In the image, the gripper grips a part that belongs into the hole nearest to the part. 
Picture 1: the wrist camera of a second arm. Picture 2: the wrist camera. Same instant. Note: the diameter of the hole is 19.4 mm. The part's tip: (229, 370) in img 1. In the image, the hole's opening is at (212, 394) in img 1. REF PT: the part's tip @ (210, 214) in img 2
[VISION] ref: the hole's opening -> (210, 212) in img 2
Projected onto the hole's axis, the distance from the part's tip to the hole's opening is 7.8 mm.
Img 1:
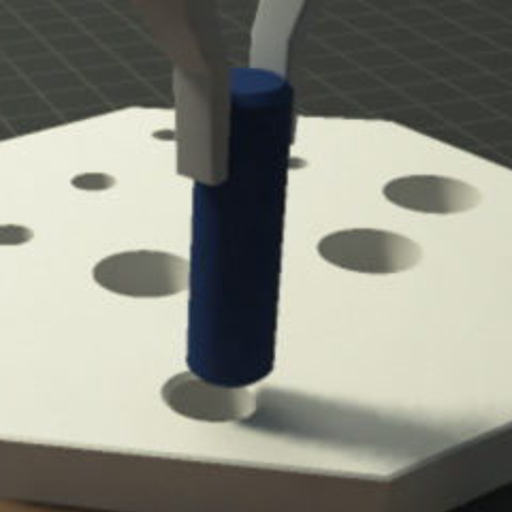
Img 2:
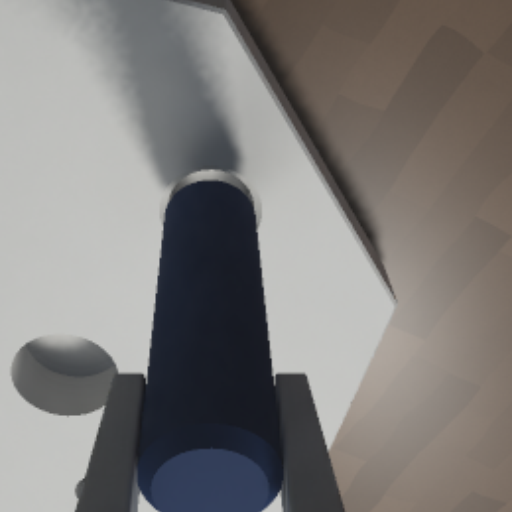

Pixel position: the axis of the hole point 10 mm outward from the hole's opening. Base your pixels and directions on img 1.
(214, 355)
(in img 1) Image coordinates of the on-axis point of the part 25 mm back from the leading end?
(235, 267)
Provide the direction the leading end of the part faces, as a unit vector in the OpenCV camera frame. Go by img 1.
[0.04, 0.87, 0.50]
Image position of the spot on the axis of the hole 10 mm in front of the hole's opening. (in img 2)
(210, 237)
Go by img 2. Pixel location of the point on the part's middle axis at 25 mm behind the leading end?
(210, 288)
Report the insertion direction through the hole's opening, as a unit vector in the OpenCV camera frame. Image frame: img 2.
[0.01, -0.44, 0.90]
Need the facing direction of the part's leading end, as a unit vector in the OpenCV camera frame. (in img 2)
[0.00, -0.44, 0.90]
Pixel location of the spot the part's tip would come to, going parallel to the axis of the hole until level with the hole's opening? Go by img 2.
(210, 196)
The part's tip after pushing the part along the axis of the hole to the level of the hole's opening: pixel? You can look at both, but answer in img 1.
(227, 400)
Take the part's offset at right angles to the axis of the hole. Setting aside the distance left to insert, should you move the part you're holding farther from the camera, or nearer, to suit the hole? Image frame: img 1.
Farther
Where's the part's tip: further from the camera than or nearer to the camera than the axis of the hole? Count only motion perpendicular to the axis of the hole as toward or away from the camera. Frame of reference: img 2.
Nearer
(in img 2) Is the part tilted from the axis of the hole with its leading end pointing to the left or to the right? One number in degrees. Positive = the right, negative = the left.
-0.3
